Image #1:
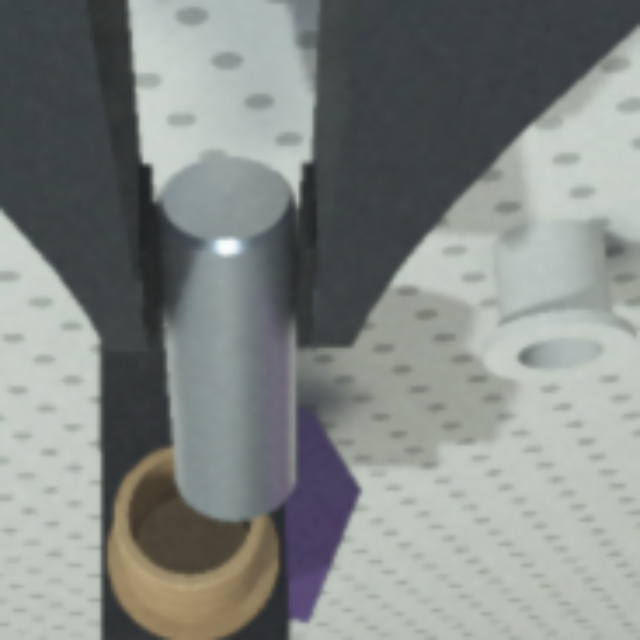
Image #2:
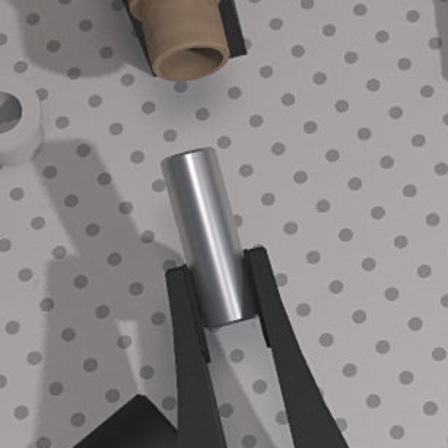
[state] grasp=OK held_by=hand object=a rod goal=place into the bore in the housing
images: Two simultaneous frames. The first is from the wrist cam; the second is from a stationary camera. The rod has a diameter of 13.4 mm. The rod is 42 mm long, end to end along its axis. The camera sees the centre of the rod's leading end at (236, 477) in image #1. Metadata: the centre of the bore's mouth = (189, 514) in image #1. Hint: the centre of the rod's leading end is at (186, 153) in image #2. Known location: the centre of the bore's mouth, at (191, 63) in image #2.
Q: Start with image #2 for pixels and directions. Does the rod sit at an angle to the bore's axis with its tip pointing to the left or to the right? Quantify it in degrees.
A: left, 2 degrees
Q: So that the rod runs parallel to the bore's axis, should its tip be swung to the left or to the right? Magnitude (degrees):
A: right, 2 degrees
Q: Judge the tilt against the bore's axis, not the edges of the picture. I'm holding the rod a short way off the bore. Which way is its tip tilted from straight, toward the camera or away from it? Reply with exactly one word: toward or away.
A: toward
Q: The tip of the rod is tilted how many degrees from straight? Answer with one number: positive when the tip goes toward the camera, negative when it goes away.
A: +20°
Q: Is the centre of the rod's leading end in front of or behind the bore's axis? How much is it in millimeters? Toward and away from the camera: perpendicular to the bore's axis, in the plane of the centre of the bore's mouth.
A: in front, 3.2 mm
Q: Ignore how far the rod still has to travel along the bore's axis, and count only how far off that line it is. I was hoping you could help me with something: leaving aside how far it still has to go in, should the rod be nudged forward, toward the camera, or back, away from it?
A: back
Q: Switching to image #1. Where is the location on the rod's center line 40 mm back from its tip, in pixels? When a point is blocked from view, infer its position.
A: (226, 213)
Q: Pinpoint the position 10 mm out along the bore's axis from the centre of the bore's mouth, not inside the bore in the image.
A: (187, 489)
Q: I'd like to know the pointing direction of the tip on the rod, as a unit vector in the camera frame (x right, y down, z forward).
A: [0.03, 0.69, 0.72]
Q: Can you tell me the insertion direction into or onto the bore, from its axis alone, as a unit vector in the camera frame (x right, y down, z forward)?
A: [0.01, 0.39, 0.92]
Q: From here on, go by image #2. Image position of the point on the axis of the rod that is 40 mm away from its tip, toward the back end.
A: (230, 315)
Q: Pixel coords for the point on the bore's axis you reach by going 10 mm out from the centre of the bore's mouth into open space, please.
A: (199, 98)
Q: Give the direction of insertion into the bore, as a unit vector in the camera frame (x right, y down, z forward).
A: [-0.27, -0.89, 0.36]
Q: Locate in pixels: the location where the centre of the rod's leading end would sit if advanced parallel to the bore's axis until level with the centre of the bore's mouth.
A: (165, 62)
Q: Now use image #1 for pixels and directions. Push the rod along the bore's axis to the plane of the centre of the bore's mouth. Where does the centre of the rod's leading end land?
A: (236, 540)
